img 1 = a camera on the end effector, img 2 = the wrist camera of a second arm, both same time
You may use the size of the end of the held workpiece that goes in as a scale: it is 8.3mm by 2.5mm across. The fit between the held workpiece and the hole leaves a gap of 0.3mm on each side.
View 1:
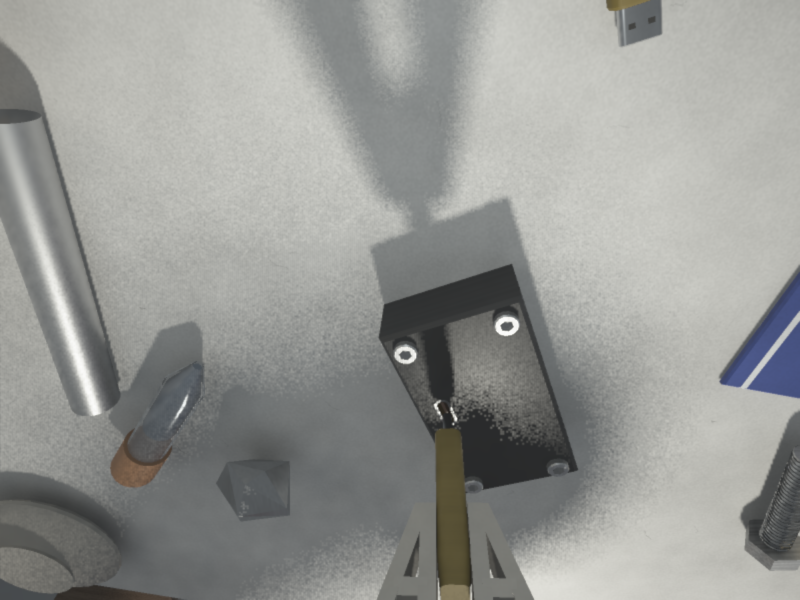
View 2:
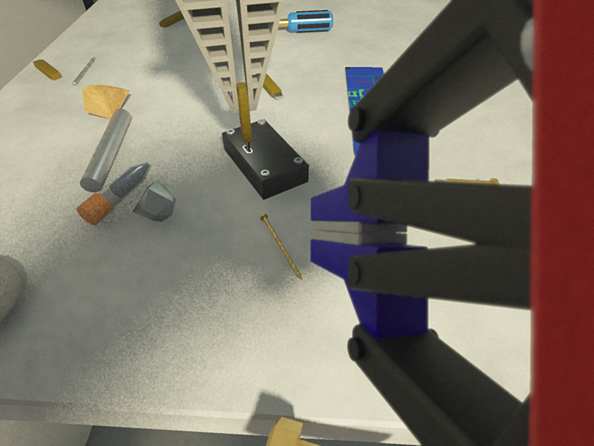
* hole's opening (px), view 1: (445, 412)
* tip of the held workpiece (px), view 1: (447, 423)
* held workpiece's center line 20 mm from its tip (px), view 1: (450, 482)
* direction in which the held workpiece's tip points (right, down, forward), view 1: [0.05, -0.50, 0.86]
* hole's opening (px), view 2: (247, 149)
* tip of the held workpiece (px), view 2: (247, 146)
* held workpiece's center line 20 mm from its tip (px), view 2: (245, 122)
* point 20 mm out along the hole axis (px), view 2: (245, 126)
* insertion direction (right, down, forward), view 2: [0.00, 0.68, 0.74]
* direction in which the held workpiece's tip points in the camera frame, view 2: [0.00, 0.71, 0.71]
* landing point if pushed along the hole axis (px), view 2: (248, 149)
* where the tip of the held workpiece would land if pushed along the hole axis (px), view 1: (447, 415)
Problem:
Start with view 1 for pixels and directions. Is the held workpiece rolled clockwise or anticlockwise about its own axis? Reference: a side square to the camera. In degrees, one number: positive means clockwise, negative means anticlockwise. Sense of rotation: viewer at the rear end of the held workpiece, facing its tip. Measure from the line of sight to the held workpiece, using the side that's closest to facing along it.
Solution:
0
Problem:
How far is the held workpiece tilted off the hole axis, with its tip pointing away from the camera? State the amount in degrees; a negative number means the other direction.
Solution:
2
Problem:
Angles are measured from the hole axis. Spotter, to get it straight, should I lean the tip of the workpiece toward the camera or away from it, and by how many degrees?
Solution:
Toward the camera, 2°
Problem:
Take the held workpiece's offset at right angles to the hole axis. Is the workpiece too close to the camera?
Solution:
No.
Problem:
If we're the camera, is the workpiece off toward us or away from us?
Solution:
away from us
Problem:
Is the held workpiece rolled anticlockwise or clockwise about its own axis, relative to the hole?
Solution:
clockwise
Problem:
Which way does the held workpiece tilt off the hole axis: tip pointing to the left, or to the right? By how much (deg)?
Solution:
1° left
